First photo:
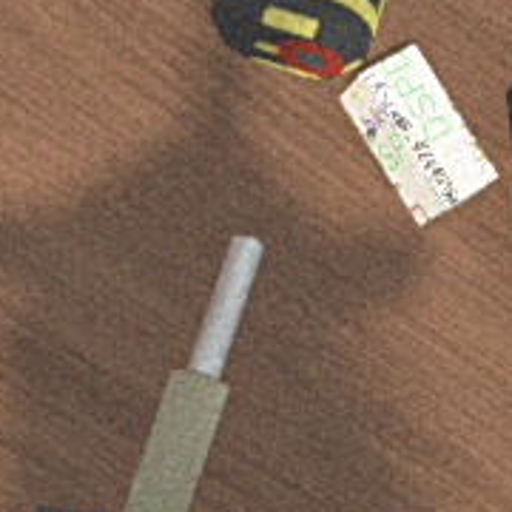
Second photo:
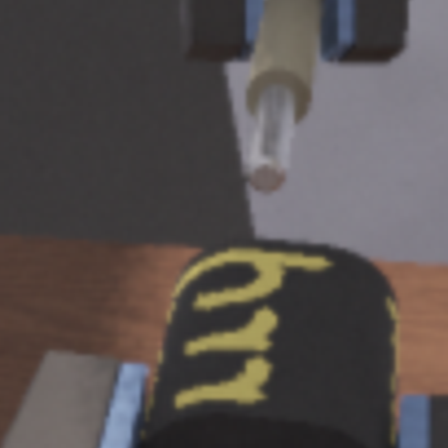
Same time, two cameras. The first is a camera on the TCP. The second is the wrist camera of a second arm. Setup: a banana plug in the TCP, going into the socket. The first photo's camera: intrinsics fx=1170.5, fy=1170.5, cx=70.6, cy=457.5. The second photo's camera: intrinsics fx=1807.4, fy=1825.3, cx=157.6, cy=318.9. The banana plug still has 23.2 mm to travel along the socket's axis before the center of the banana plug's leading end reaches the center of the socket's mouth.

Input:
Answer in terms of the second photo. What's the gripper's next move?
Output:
It's lined up and straight, so slide it straight in.

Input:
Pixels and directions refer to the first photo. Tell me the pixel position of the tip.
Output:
(249, 238)

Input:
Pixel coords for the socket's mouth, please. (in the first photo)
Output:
(310, 58)

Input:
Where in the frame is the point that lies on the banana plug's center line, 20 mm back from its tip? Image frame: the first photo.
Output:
(195, 395)

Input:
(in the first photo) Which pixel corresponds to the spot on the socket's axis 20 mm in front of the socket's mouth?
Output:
(257, 213)

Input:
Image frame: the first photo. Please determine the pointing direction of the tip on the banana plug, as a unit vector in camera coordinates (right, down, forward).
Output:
[0.33, -0.94, 0.05]

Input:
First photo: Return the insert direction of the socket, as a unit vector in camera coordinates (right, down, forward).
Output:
[0.33, -0.94, 0.05]

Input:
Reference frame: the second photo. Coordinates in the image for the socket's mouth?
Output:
(245, 298)

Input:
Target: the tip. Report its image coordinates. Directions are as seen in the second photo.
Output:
(264, 177)

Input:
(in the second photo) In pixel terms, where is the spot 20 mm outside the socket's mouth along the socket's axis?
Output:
(263, 191)

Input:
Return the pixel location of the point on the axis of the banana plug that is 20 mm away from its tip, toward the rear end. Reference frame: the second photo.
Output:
(279, 91)

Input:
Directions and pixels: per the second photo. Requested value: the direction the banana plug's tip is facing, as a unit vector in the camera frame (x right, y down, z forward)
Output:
[-0.13, 0.53, -0.84]

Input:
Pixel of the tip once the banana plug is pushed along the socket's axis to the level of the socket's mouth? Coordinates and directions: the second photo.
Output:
(244, 300)

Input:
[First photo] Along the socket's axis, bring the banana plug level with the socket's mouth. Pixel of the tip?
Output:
(310, 59)
